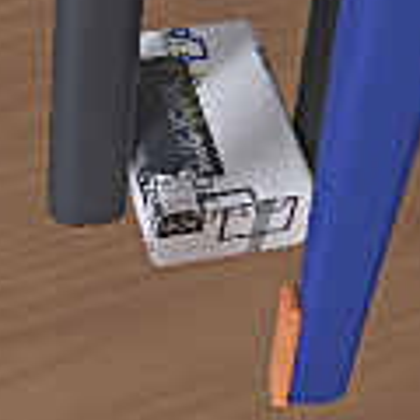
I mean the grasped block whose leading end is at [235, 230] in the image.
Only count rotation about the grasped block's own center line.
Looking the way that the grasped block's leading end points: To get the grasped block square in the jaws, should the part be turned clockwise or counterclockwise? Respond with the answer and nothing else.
counterclockwise

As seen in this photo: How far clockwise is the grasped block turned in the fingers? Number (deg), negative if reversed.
-4
